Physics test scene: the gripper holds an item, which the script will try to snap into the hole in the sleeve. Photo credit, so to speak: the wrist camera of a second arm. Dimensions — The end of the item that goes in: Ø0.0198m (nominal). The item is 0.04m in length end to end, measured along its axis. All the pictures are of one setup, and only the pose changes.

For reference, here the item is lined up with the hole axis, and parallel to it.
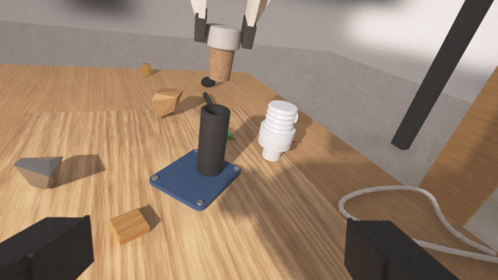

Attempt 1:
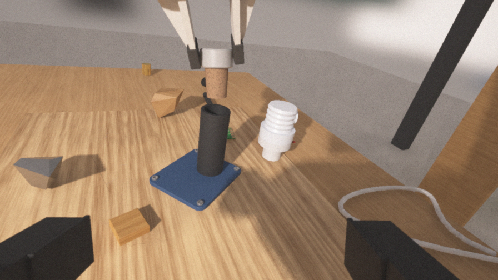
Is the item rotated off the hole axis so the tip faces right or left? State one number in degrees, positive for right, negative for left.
6
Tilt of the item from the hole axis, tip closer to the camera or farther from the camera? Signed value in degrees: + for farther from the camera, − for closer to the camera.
-10
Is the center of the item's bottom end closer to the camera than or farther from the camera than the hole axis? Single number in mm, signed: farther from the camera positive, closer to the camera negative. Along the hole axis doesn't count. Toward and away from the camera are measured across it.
4.5
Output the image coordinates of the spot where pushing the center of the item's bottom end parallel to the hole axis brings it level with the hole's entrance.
(215, 107)
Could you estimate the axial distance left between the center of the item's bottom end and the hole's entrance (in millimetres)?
10.3 mm

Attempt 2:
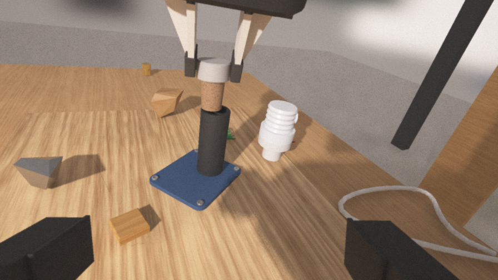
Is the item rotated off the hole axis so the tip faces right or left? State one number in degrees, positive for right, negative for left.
2
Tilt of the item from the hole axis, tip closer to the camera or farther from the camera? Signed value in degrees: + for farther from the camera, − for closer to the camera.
-2
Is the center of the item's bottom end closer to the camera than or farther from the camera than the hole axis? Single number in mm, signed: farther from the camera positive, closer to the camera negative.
-3.3
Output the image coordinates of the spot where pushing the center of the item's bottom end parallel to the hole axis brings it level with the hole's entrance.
(211, 110)
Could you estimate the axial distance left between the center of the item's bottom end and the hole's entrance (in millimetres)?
2.8 mm

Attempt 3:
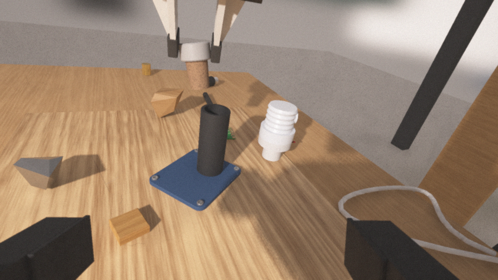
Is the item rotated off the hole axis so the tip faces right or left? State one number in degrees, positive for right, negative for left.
12
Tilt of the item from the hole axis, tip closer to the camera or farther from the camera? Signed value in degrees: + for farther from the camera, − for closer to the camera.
-8
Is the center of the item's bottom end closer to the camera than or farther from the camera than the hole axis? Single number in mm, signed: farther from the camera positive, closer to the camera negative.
24.9
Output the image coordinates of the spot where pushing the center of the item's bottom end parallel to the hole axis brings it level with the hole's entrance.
(199, 97)
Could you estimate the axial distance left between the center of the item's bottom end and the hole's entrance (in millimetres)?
9.7 mm

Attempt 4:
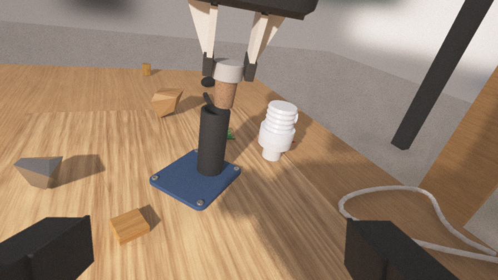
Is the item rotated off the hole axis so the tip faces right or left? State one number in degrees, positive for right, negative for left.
0
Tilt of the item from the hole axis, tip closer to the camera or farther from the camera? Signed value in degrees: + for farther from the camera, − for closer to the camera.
0
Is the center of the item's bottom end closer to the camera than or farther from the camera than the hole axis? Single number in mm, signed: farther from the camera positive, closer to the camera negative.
10.6
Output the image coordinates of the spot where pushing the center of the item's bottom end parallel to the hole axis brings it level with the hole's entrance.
(223, 105)
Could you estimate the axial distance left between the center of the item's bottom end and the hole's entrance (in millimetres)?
0.6 mm

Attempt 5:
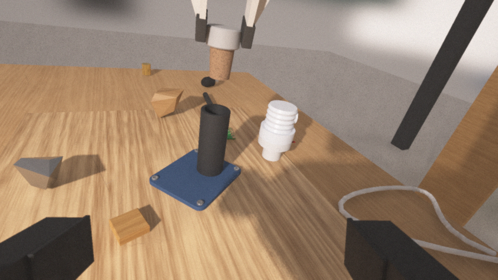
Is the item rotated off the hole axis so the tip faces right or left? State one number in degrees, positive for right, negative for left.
0
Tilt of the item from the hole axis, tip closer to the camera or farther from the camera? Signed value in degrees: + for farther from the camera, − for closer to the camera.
0
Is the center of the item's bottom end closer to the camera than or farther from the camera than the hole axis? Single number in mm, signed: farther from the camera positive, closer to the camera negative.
6.5
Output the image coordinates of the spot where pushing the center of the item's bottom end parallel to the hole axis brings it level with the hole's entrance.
(216, 106)
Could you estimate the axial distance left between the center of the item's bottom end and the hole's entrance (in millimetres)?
27.8 mm

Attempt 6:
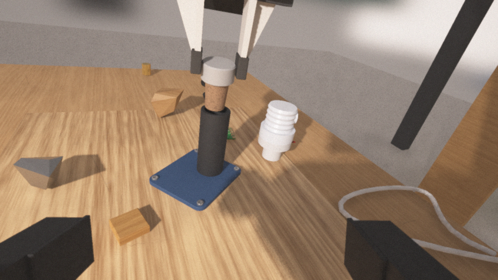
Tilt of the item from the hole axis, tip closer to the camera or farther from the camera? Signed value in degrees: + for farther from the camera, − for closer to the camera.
7
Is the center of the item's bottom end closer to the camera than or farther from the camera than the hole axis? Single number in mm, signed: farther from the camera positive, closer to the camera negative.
1.1
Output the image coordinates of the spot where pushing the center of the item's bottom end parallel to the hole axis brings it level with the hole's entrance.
(214, 108)
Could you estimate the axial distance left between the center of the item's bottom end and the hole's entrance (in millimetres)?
2.7 mm

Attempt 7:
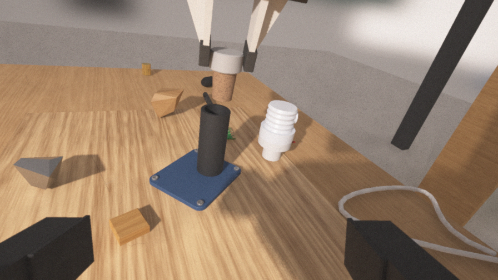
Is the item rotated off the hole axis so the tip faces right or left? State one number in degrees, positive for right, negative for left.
0
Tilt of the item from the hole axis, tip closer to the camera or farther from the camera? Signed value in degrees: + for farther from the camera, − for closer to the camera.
1
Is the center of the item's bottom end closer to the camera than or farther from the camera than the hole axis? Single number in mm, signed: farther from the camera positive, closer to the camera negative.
2.4
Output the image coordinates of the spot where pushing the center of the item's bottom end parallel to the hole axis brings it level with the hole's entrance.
(220, 109)
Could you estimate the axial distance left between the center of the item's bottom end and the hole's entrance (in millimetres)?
10.8 mm
